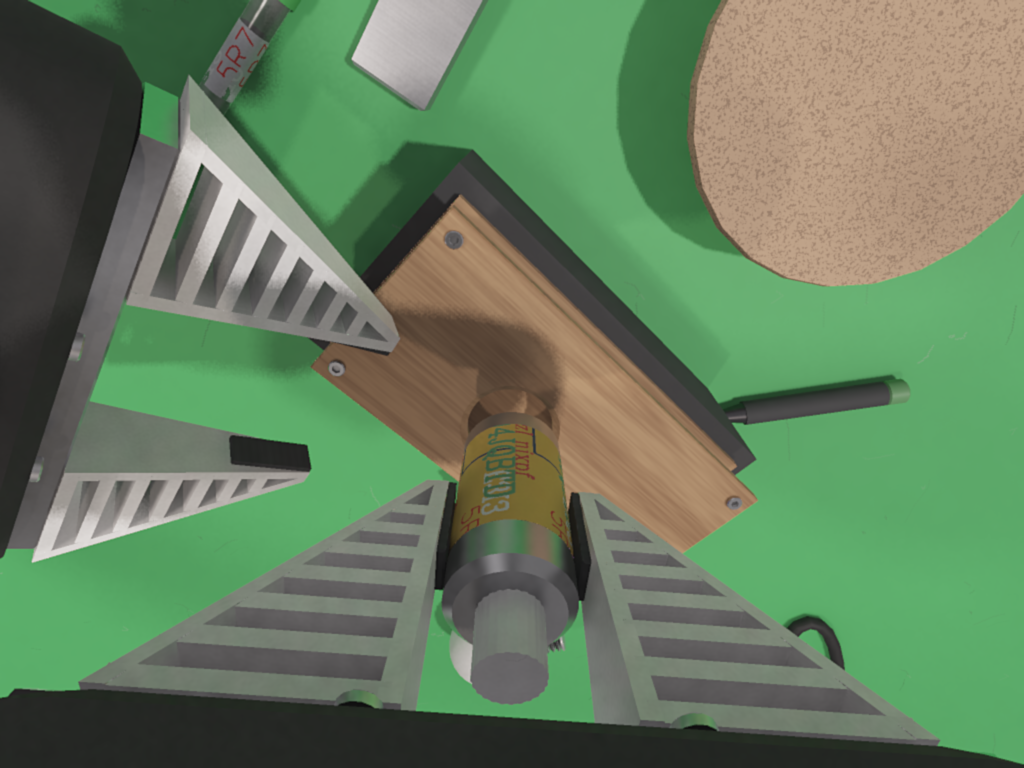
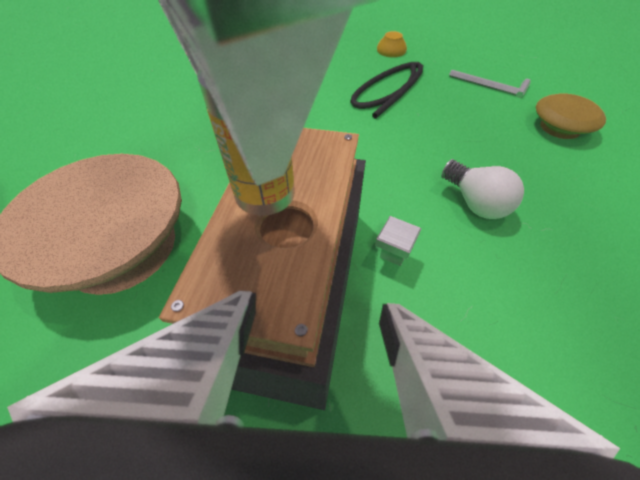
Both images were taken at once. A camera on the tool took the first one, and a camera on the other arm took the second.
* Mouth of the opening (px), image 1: [509, 430]
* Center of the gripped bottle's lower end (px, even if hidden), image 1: [511, 449]
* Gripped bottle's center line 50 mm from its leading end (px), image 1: [510, 606]
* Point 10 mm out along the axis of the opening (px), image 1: [509, 449]
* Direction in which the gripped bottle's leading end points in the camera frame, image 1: [0.01, -0.44, 0.90]
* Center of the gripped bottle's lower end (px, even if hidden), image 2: [265, 196]
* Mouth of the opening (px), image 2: [286, 223]
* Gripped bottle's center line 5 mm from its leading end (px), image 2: [263, 187]
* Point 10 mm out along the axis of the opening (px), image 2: [284, 208]
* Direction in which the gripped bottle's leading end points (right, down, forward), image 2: [0.01, 0.60, 0.80]
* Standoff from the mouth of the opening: 21 mm
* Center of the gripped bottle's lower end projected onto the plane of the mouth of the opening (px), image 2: [272, 228]
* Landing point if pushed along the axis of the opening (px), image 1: [512, 409]

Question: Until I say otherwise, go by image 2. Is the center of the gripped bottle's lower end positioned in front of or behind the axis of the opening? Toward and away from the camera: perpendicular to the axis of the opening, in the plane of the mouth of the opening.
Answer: In front

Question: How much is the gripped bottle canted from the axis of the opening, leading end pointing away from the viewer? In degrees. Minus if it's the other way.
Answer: 0

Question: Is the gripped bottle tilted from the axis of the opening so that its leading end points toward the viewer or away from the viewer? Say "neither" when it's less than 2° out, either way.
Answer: neither
